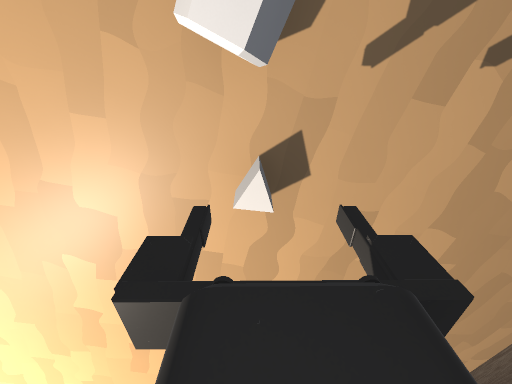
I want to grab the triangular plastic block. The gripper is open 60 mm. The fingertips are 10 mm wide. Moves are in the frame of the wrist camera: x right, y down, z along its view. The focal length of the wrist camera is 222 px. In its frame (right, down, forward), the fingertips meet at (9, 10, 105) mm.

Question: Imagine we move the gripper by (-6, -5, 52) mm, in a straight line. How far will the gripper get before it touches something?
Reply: All the way

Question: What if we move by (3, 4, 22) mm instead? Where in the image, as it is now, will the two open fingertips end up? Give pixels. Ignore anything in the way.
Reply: (223, 216) and (327, 216)

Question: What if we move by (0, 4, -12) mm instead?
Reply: (205, 226) and (347, 225)
